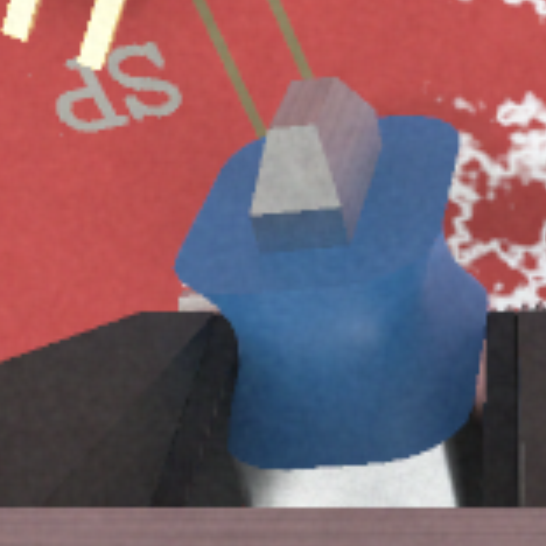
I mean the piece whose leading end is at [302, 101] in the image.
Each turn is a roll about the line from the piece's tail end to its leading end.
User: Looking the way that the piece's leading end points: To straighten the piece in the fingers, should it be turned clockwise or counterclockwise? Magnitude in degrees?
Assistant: Clockwise, 4°
